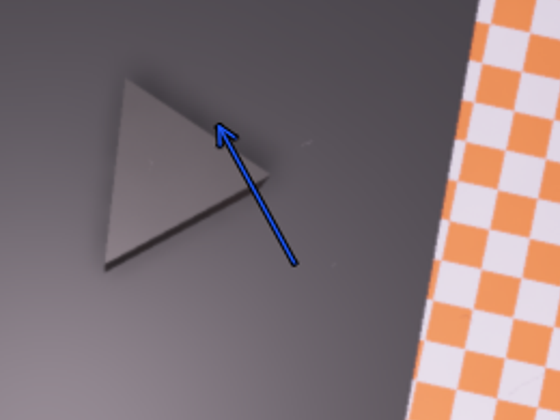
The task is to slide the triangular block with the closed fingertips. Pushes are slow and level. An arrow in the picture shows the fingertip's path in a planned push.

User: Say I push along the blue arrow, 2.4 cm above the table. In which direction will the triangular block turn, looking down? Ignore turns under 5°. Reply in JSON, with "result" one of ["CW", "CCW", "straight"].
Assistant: {"result": "CCW"}
